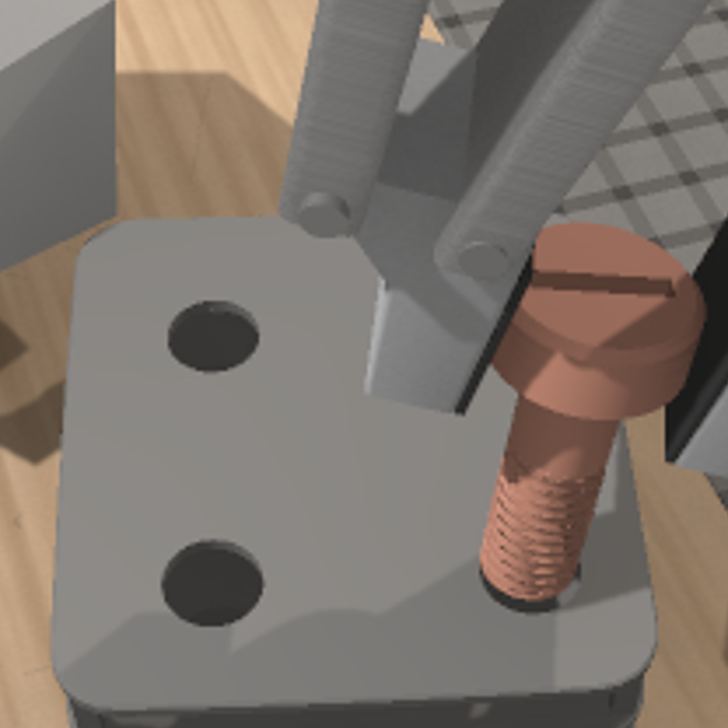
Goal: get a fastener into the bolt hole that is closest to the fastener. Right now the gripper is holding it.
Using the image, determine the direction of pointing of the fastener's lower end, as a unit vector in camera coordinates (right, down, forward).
[-0.21, 0.76, 0.62]
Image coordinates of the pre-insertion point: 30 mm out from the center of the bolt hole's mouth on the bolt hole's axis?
[550, 422]
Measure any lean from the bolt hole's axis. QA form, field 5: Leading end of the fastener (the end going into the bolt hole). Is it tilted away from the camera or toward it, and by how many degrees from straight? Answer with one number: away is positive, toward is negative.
-10°
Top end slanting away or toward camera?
away
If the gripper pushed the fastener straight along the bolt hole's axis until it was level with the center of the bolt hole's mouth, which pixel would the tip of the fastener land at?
[525, 576]
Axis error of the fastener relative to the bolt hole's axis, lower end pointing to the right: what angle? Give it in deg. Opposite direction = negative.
-5
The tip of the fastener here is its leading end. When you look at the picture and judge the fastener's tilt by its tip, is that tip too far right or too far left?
The tip is too far left.
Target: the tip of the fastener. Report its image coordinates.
[526, 565]
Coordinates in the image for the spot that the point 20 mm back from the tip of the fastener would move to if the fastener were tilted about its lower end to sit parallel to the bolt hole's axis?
[539, 469]
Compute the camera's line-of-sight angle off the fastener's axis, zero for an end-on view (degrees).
43
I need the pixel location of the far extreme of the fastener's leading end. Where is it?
[530, 531]
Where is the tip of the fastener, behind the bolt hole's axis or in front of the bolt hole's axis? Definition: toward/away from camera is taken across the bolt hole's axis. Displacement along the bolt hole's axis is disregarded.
in front
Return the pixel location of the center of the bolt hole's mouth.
[530, 570]
